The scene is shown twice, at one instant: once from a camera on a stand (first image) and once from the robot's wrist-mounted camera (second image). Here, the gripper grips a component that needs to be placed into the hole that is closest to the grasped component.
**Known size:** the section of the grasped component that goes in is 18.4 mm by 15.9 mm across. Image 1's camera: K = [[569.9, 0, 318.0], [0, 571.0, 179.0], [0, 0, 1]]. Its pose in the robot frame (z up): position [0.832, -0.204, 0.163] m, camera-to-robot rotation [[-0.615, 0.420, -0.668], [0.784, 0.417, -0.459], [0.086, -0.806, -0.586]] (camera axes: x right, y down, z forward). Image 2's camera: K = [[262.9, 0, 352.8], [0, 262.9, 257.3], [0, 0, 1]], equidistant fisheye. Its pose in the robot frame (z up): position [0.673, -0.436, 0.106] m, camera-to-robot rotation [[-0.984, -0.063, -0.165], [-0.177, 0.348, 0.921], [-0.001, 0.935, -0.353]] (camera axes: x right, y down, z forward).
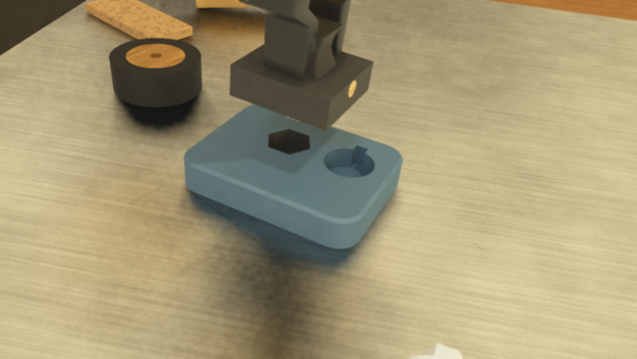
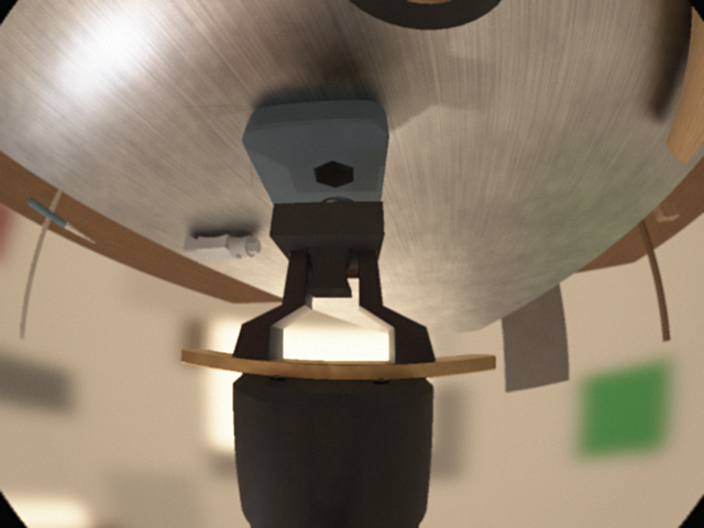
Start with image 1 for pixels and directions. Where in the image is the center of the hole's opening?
x=289, y=141
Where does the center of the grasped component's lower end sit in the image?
x=299, y=113
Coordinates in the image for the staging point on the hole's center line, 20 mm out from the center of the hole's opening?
x=291, y=101
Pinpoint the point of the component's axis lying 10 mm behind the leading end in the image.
x=301, y=92
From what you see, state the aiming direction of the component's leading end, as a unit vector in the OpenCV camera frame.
[-0.12, 0.79, 0.60]
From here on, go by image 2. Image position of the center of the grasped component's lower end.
x=333, y=207
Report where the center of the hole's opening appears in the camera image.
x=334, y=175
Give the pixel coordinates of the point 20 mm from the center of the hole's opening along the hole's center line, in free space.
x=332, y=210
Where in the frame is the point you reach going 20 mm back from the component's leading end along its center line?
x=331, y=248
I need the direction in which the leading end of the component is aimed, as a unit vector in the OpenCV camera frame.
[0.00, -0.95, 0.32]
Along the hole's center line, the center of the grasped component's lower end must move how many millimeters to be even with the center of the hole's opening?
16 mm
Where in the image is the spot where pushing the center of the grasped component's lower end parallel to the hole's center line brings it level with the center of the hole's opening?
x=334, y=180
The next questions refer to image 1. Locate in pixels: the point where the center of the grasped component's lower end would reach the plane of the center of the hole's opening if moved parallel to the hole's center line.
x=296, y=144
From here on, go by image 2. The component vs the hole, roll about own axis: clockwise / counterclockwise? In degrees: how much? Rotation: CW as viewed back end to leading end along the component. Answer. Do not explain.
0°
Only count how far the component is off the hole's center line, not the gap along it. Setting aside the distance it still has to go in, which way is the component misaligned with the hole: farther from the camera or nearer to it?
Farther
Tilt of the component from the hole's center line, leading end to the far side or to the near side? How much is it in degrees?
2° to the near side
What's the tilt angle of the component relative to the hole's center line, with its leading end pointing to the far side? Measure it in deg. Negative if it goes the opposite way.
-2
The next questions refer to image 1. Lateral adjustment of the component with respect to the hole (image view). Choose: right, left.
Left
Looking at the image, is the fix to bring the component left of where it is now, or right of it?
The fix is to bring it left.
